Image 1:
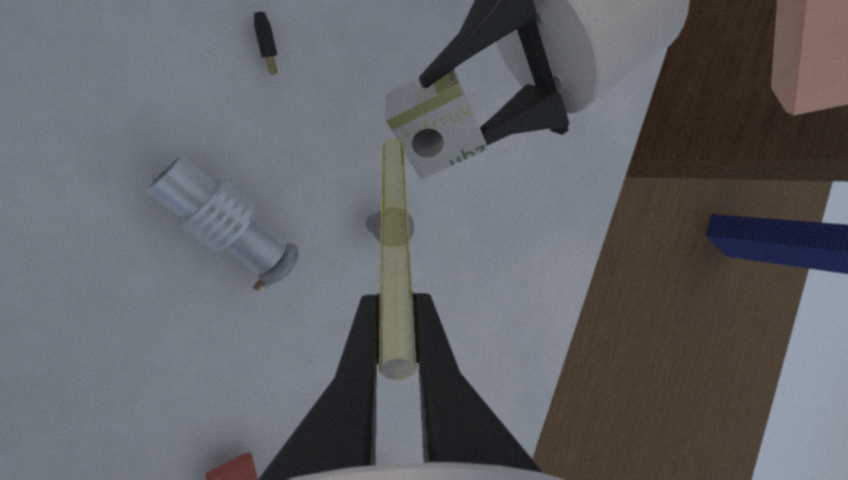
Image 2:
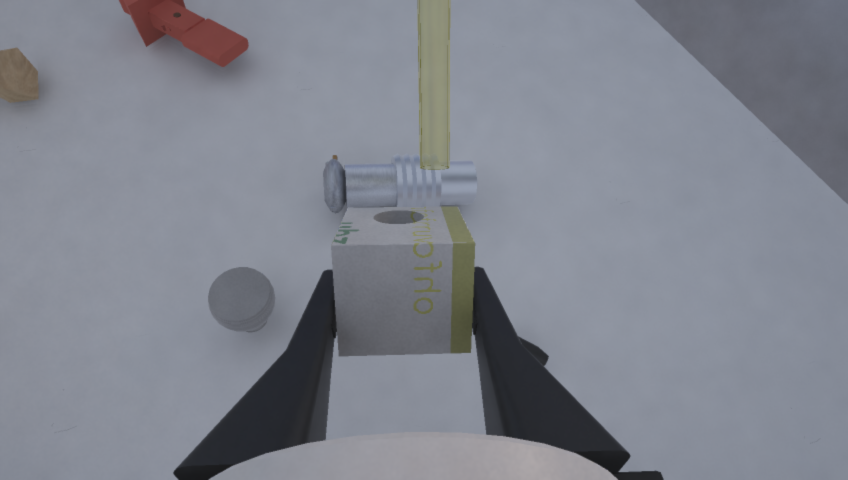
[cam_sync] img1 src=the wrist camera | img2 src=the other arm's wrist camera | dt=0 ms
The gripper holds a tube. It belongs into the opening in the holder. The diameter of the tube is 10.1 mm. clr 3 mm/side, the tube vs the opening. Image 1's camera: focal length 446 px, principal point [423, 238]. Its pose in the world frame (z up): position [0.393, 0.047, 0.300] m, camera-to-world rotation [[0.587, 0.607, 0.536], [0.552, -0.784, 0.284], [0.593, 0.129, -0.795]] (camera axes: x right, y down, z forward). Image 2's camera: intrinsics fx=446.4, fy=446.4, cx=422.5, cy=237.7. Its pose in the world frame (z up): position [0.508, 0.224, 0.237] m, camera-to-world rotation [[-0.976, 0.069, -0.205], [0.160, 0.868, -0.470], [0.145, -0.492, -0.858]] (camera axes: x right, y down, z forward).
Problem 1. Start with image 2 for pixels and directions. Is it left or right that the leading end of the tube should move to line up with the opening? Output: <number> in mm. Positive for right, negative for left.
-12
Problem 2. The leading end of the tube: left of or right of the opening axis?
Right
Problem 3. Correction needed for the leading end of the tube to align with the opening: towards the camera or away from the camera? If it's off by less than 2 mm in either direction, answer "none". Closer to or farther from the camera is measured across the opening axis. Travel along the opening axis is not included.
Towards
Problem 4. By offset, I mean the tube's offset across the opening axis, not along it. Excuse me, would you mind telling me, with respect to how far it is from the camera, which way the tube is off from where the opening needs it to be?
Too far from the camera
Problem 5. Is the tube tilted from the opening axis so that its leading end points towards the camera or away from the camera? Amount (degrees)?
1° towards
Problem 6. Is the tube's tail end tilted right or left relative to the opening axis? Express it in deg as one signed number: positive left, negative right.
1
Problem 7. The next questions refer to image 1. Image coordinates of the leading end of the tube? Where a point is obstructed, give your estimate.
[392, 147]
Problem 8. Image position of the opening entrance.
[427, 143]
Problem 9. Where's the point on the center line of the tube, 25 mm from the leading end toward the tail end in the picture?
[393, 175]
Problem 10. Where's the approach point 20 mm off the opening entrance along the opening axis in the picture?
[431, 163]
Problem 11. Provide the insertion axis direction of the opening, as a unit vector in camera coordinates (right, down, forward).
[-0.07, -0.62, 0.78]
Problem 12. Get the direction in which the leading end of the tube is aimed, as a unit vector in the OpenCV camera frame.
[-0.06, -0.64, 0.77]
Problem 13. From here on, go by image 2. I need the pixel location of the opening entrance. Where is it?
[398, 216]
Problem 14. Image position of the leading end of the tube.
[434, 167]
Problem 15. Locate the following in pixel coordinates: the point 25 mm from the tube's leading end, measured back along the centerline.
[434, 90]
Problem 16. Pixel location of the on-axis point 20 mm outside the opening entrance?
[397, 153]
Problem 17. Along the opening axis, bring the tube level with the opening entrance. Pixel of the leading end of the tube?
[434, 205]
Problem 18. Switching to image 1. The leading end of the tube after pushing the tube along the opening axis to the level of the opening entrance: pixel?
[392, 134]
